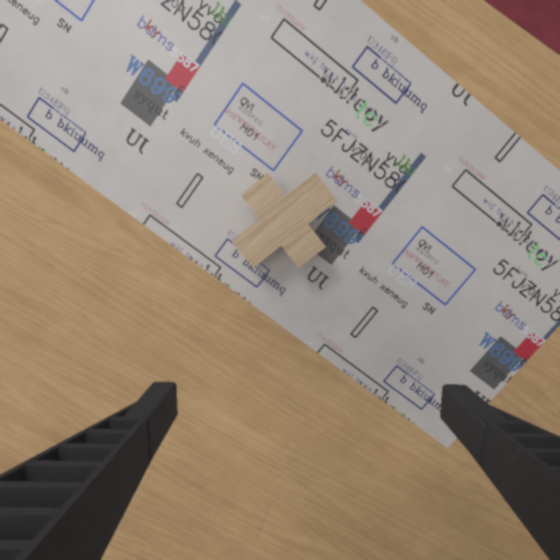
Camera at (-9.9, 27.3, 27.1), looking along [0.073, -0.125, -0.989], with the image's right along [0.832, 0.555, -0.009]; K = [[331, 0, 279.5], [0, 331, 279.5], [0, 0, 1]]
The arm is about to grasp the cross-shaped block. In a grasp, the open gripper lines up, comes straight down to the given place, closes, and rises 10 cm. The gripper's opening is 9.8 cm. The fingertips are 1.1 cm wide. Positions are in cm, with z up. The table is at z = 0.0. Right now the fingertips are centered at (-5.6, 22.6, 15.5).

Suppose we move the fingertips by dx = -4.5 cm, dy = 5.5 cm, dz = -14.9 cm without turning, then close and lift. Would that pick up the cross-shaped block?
Yes.
